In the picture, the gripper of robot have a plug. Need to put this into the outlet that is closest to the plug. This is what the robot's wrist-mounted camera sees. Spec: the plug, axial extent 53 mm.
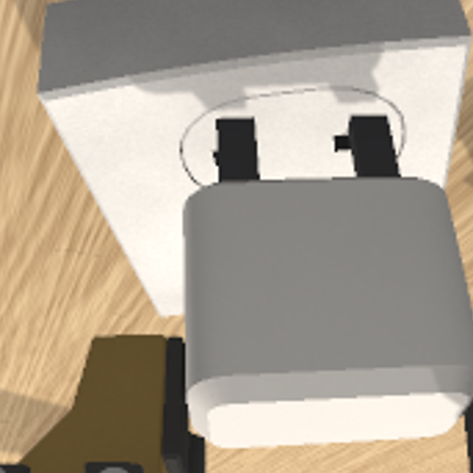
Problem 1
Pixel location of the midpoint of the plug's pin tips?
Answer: [301, 121]

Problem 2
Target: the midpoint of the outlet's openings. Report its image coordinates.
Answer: [293, 148]

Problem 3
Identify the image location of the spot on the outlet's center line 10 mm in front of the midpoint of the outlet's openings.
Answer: [300, 194]

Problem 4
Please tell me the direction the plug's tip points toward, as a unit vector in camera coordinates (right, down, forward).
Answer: [-0.05, -0.91, 0.41]

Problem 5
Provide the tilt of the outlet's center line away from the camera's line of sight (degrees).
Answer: 54

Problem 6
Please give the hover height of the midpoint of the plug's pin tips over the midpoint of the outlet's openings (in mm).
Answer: 3.3

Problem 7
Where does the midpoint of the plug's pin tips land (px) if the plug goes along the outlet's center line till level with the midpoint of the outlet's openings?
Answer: [299, 106]

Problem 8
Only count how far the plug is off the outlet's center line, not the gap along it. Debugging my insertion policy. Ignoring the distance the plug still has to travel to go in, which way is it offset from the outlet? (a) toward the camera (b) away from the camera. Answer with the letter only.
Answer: a

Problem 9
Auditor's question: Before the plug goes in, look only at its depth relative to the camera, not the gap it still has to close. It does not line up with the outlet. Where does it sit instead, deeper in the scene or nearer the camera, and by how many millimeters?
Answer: Nearer the camera, 12.0 mm

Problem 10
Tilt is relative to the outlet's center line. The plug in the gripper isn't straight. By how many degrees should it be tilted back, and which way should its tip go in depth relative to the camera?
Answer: 5°, tip toward the camera

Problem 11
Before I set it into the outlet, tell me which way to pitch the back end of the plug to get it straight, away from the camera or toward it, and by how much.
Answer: Away from the camera by 5°

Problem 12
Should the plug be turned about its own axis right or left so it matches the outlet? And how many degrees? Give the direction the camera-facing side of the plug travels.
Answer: 7 degrees left
